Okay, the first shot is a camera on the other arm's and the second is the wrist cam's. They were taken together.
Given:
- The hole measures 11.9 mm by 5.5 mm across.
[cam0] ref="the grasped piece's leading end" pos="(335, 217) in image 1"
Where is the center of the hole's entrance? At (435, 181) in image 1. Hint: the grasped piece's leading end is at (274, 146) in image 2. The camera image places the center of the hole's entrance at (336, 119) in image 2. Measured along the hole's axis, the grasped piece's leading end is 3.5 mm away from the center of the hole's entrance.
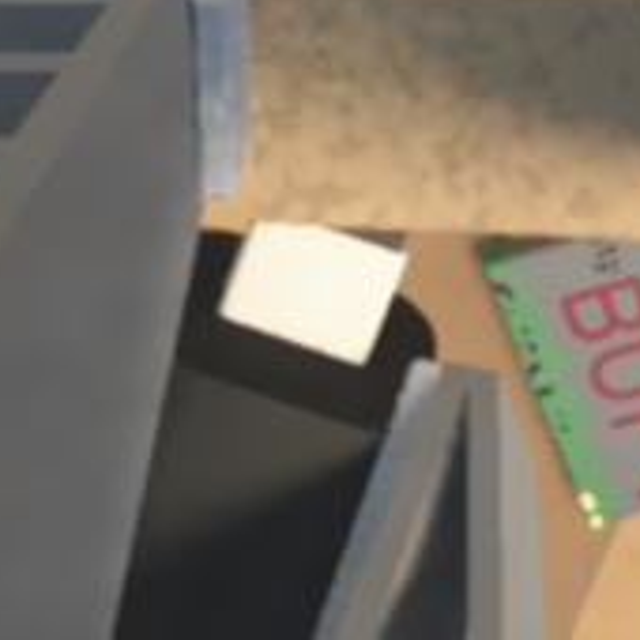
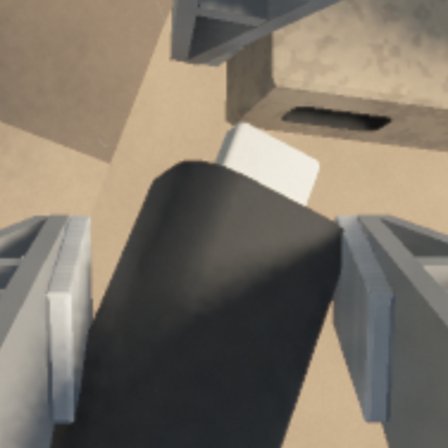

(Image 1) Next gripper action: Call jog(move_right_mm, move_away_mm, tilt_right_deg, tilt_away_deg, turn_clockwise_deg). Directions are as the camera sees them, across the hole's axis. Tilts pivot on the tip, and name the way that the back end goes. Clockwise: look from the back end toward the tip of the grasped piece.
jog(6.6, -2.3, 20, -4, -4)
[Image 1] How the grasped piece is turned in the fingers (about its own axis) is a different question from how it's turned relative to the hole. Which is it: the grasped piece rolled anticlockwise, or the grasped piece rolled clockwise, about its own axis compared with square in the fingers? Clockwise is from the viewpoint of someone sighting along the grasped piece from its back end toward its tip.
clockwise
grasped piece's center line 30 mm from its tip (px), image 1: (192, 583)
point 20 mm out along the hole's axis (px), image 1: (434, 461)
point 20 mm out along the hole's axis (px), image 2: (340, 298)
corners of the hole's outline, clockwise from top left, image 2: (277, 120), (296, 104), (397, 118), (374, 133)
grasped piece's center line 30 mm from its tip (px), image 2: (175, 404)
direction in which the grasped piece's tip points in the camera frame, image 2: [0.36, -0.85, 0.38]
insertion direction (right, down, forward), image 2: [0.03, -0.94, 0.33]
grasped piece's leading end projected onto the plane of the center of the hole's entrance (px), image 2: (274, 116)
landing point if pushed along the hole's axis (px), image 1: (335, 168)
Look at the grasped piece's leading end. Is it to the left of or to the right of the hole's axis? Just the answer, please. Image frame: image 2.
left
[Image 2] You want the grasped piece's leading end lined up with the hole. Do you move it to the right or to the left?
right
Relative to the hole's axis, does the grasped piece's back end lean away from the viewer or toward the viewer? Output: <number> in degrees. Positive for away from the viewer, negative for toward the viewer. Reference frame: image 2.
-7.4
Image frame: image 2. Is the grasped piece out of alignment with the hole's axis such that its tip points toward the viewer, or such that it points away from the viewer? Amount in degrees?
away, 7.4°
